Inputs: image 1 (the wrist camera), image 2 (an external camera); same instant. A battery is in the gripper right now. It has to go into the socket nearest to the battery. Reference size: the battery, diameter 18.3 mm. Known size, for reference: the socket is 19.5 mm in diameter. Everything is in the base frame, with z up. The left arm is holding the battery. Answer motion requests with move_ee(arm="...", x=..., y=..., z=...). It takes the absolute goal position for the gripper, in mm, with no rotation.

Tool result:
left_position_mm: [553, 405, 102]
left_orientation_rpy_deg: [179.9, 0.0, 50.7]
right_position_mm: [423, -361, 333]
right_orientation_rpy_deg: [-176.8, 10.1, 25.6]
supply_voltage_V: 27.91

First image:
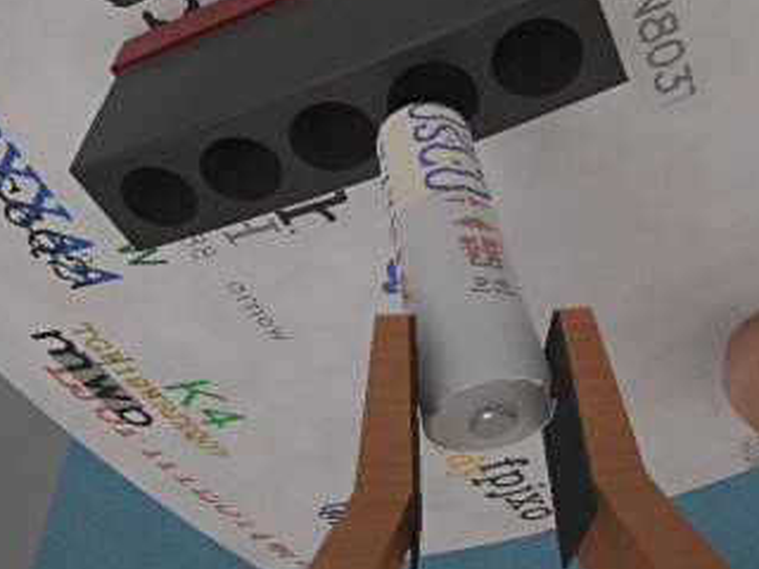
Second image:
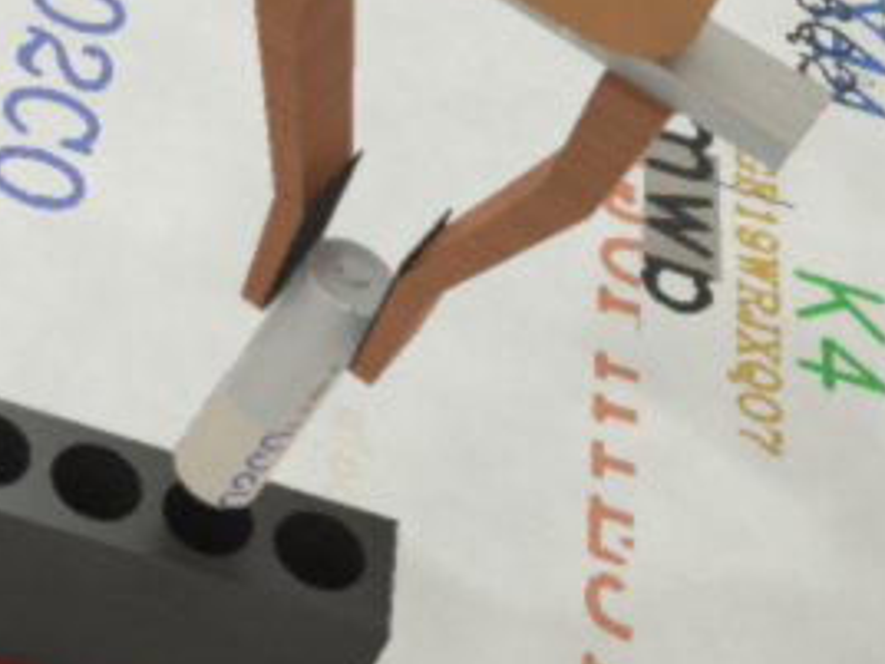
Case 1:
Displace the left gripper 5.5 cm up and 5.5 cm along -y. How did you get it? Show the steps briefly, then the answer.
Now at [553, 405, 102]
Move by [0, -55, 55]
x: 553 + 0 = 553
y: 405 - 55 = 350
z: 102 + 55 = 157
Answer: move_ee(arm="left", x=553, y=350, z=157)
